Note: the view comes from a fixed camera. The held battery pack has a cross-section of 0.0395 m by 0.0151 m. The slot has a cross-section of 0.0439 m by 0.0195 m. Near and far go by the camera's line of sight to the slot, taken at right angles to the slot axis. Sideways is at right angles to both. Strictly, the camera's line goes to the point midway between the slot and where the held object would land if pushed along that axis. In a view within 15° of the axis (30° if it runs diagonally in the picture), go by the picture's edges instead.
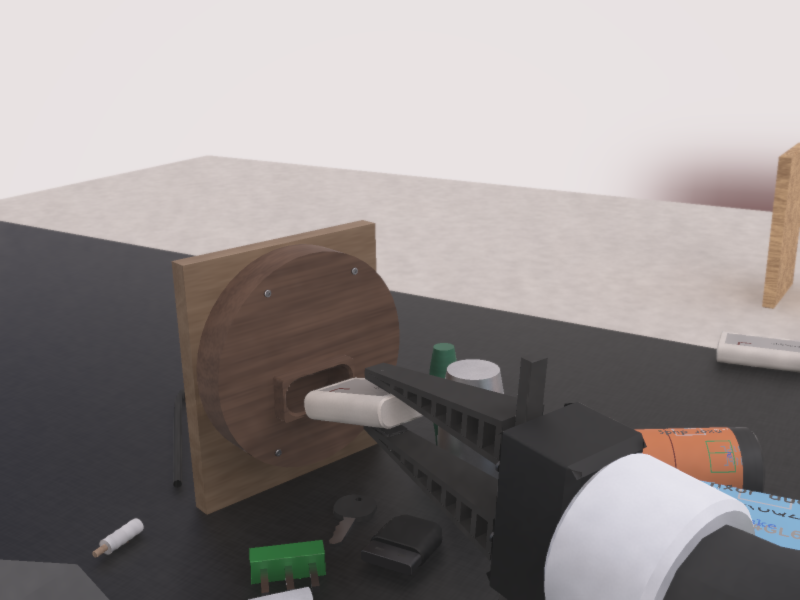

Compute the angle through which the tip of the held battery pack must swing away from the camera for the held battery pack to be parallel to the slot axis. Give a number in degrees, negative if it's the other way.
-10
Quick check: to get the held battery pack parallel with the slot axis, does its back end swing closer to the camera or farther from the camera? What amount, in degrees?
10 degrees farther
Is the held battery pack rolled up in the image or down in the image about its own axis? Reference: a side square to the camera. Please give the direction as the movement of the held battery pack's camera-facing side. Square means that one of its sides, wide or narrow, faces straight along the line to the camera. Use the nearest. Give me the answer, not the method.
Down
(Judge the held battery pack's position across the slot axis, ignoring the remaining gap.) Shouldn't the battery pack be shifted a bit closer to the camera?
No
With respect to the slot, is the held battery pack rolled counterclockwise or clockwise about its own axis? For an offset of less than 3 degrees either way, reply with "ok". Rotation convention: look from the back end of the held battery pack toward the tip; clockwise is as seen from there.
ok
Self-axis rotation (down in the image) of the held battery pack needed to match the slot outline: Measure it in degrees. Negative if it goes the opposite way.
1
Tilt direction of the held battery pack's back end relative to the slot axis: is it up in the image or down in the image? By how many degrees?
12 degrees up
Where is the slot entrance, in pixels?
(320, 389)
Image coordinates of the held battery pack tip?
(333, 398)
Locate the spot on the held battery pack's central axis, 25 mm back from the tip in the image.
(361, 400)
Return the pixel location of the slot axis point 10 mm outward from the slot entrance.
(331, 395)
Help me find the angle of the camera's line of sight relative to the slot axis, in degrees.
42
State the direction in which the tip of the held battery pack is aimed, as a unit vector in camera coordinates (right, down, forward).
[-0.63, 0.03, 0.78]
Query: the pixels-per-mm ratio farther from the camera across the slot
1.3
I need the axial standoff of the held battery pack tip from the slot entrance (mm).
19.4
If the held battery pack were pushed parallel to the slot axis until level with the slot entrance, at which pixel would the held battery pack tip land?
(312, 387)
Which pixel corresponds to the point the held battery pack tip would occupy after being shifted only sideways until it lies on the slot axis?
(341, 400)
